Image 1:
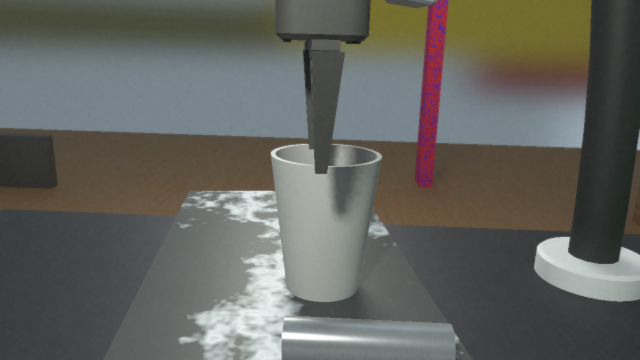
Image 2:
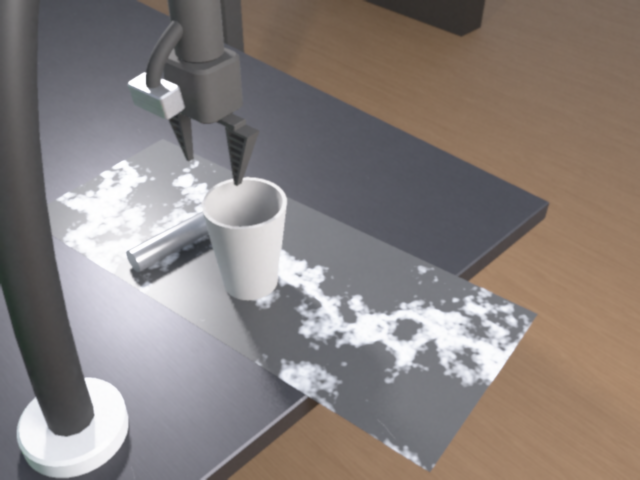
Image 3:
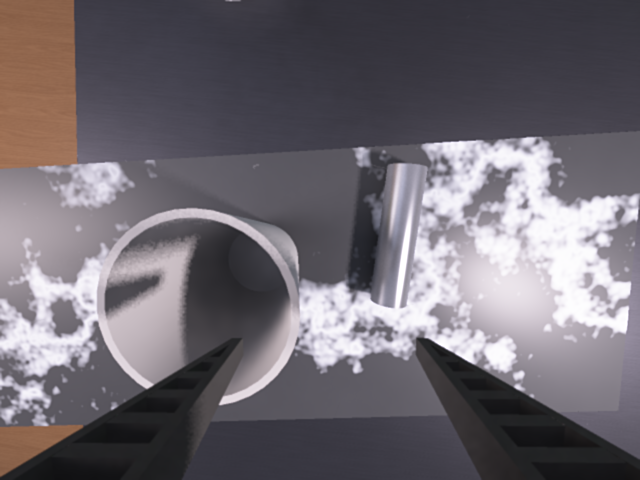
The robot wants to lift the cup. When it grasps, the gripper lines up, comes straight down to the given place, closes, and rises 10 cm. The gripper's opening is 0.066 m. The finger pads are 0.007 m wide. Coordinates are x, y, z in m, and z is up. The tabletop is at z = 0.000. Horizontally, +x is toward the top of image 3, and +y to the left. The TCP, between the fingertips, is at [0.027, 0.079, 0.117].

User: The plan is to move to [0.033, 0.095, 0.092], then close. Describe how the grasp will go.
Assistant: It's held firmly, and lifts cleanly.
